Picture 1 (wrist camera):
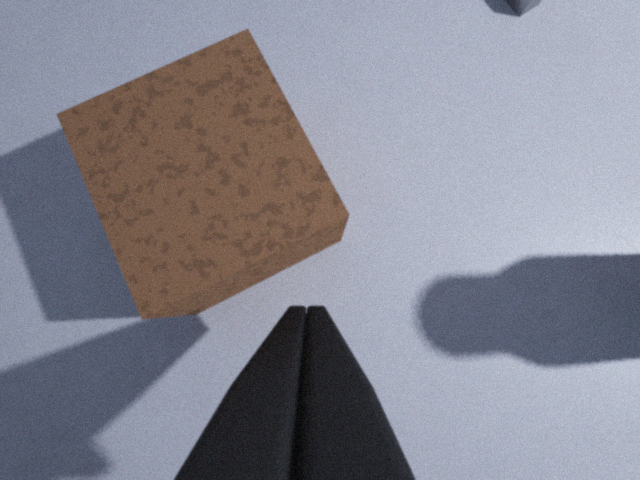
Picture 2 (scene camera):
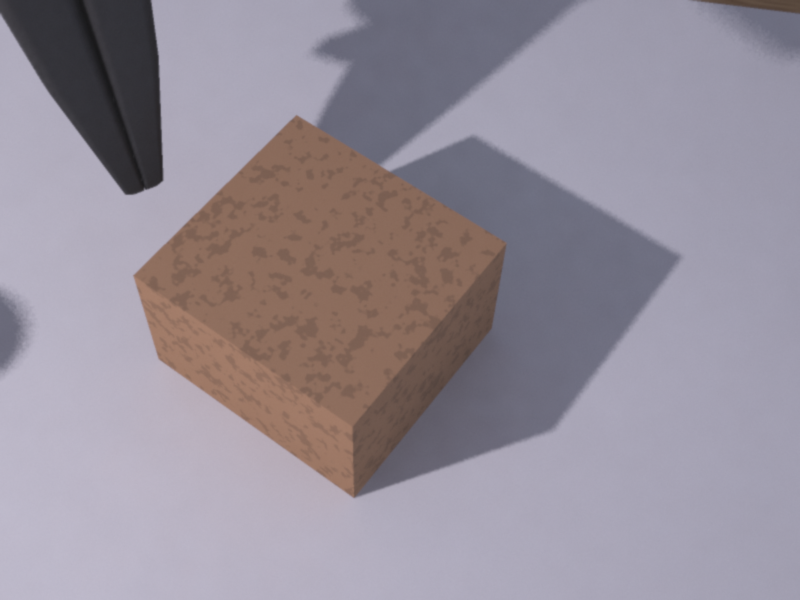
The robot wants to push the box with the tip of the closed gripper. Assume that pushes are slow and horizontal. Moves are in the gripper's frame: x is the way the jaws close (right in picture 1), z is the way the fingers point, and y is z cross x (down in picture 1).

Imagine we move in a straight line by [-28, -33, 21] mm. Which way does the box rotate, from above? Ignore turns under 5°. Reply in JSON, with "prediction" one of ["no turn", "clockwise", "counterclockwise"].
{"prediction": "no turn"}
